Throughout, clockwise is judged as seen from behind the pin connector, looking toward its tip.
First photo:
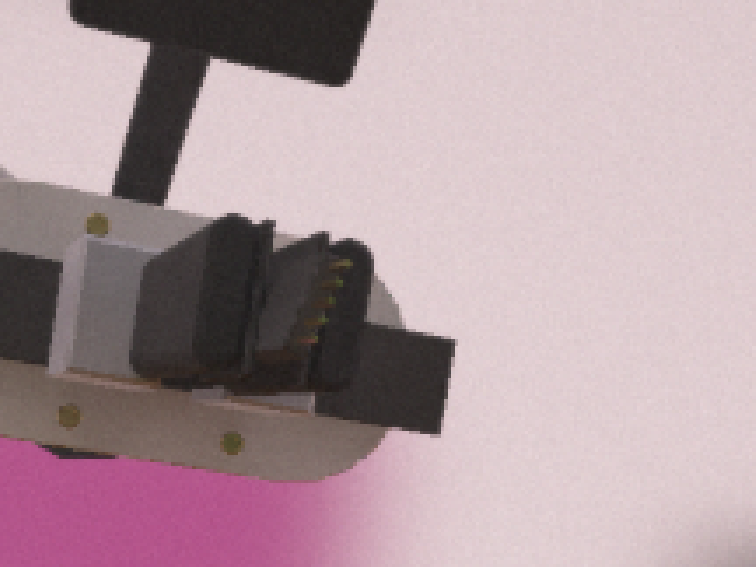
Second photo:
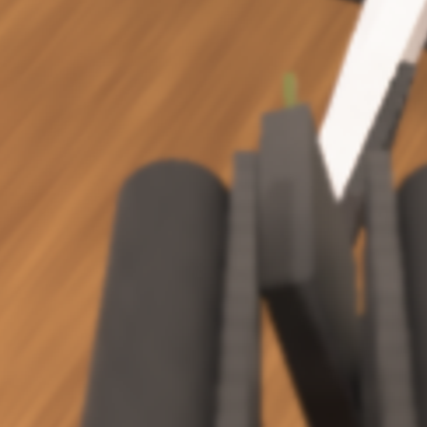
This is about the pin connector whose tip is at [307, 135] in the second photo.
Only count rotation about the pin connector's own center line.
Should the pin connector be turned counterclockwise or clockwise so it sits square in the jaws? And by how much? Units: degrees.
Clockwise, 15°
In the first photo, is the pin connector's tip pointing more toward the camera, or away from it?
Toward
